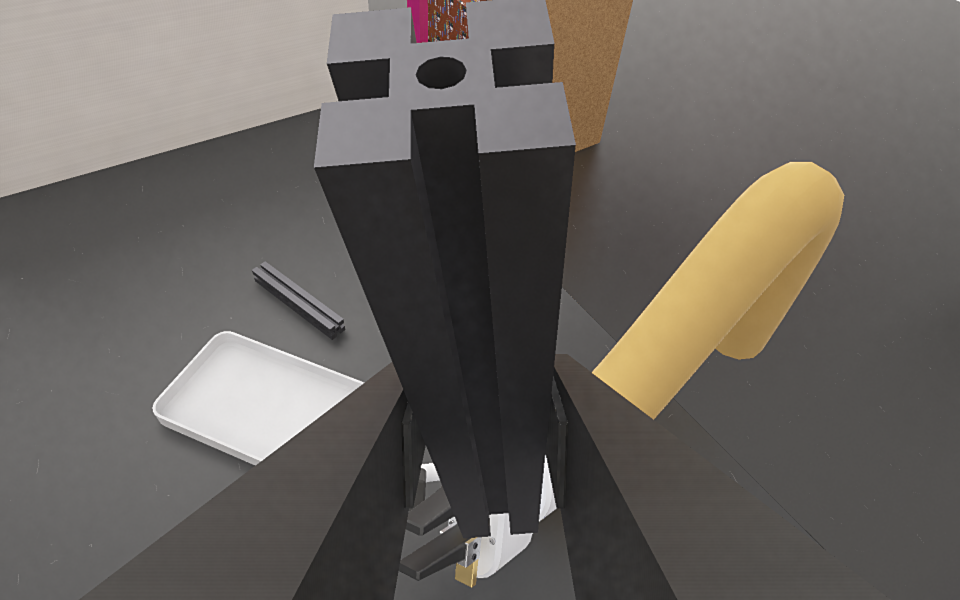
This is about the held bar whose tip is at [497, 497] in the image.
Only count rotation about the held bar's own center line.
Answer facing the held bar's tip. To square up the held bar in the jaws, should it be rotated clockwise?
no

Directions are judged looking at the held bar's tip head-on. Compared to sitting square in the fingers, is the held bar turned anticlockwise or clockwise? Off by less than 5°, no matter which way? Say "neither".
neither
